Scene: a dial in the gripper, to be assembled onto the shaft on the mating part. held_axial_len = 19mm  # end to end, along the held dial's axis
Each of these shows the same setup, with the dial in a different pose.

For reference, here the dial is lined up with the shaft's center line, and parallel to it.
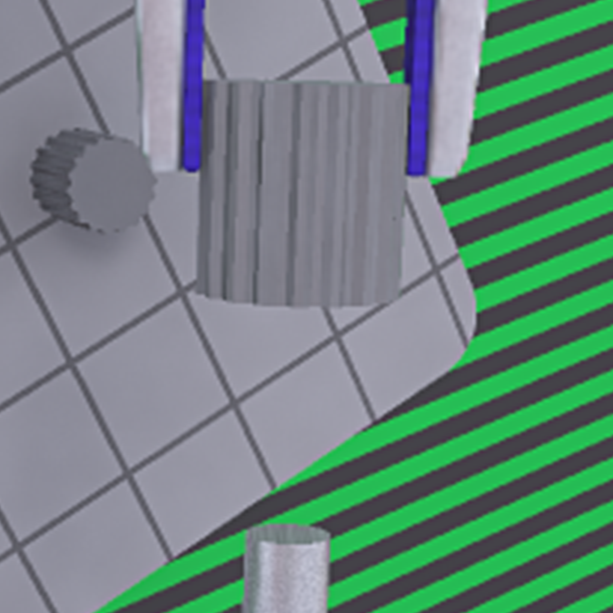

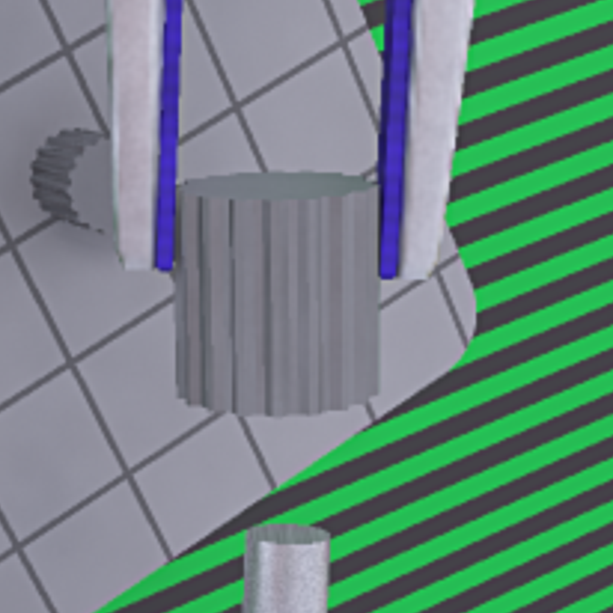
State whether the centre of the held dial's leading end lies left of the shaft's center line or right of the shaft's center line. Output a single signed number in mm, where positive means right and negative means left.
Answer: -1.5
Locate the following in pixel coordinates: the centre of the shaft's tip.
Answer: (288, 534)
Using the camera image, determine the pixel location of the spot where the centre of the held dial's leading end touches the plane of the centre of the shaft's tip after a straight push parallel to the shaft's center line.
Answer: (272, 533)
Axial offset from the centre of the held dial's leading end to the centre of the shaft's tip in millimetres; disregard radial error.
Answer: 13.8 mm

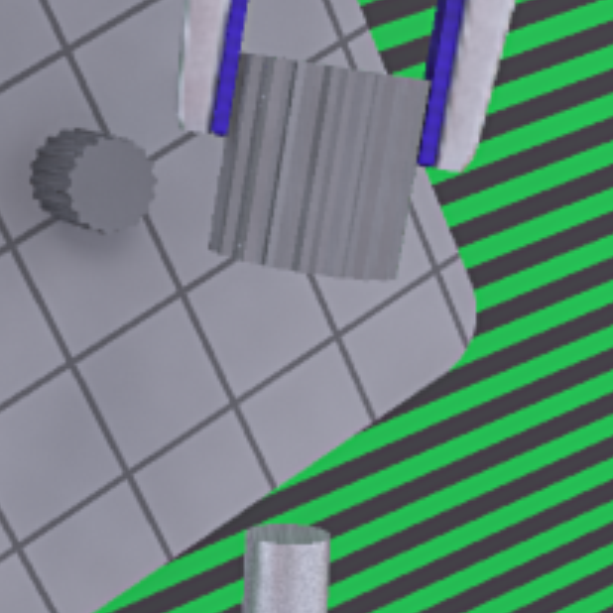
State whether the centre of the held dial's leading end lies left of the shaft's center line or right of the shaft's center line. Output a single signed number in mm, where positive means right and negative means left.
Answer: 0.3
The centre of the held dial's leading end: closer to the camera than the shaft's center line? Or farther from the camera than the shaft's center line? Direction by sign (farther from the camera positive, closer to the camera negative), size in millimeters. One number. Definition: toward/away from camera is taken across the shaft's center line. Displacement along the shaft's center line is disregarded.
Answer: 13.4
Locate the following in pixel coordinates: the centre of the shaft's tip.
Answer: (288, 534)
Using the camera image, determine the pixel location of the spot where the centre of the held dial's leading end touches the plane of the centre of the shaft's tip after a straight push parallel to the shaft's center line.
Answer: (292, 501)
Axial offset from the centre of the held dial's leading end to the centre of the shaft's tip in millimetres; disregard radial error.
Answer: 24.5 mm

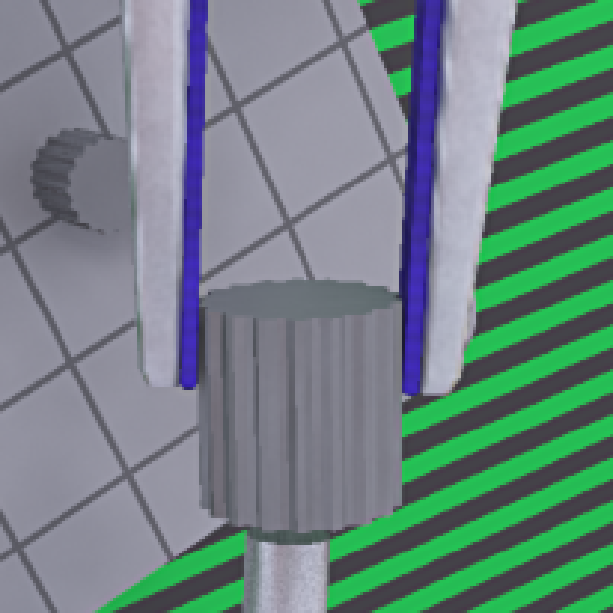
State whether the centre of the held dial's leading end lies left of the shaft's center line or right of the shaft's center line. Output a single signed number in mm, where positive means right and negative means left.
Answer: 1.1
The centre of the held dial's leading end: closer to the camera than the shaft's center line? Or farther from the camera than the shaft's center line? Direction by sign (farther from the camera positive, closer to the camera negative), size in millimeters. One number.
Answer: -0.7
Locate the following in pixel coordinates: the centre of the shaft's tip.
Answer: (288, 534)
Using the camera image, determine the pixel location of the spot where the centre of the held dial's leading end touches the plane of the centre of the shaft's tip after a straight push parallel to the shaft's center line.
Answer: (299, 536)
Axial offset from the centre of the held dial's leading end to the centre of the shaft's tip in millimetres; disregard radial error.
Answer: 3.5 mm

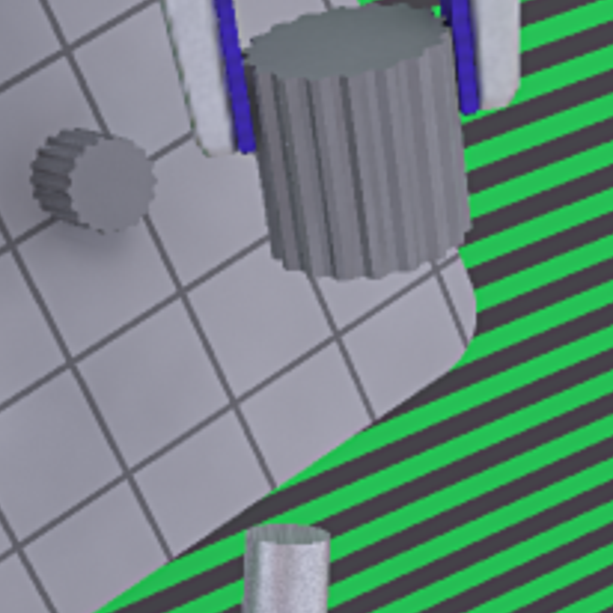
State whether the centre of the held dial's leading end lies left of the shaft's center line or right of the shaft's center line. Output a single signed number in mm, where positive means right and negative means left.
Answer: 6.6
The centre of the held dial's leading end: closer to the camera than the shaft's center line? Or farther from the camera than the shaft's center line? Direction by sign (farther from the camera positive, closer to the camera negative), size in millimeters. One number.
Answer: 5.0
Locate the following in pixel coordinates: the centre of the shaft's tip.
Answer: (288, 534)
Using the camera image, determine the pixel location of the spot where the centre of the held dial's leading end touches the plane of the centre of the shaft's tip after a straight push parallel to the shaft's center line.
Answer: (356, 524)
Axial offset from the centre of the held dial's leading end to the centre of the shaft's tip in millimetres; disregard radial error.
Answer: 28.2 mm

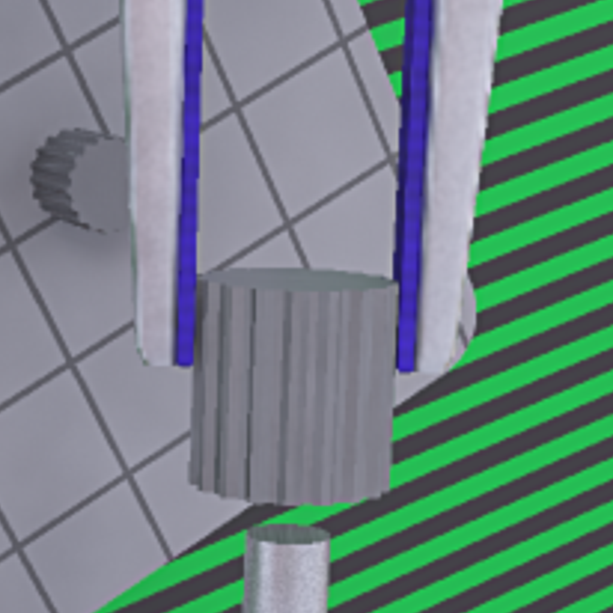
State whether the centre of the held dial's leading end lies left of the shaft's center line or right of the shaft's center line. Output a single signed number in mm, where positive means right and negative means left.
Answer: -0.1
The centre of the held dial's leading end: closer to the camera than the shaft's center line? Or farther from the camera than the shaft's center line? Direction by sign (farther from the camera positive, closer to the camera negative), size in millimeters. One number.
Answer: 0.0
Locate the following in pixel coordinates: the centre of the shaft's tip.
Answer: (288, 534)
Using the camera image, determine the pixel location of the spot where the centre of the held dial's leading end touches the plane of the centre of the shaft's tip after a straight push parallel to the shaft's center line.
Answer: (286, 534)
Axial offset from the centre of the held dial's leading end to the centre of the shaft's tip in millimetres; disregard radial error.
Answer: 5.0 mm

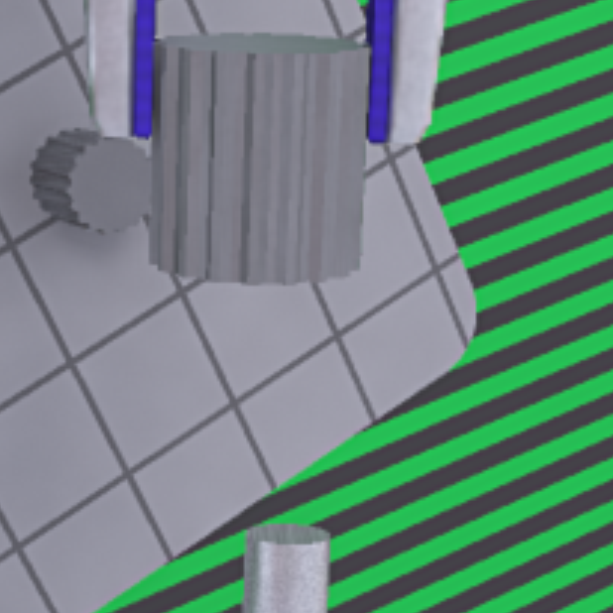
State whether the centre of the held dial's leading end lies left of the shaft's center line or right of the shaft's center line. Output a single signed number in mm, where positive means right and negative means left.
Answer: -4.0
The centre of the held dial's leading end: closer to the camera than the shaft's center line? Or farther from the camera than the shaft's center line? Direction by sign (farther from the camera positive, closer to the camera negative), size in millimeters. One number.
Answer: -5.8
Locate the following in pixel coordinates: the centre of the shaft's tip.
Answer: (288, 534)
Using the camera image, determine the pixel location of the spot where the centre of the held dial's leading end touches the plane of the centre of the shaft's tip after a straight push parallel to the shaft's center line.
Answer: (244, 547)
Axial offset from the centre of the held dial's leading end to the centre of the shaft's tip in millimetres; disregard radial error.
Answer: 26.5 mm

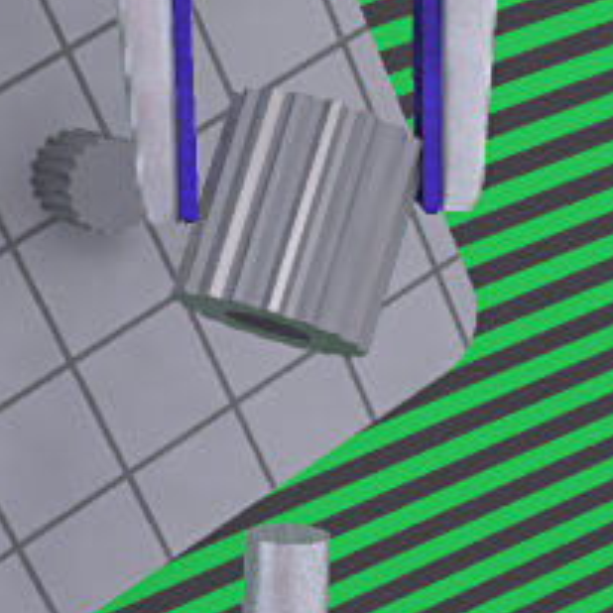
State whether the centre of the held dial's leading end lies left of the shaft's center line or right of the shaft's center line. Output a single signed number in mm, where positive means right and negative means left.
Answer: -2.6
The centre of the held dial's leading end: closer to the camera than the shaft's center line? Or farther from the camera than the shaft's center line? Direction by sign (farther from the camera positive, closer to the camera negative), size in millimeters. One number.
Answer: -2.8
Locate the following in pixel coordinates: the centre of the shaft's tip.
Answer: (288, 534)
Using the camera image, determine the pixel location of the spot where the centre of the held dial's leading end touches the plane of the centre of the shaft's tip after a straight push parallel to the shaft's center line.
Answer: (260, 540)
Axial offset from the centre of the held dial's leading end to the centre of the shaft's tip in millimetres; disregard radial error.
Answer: 20.4 mm
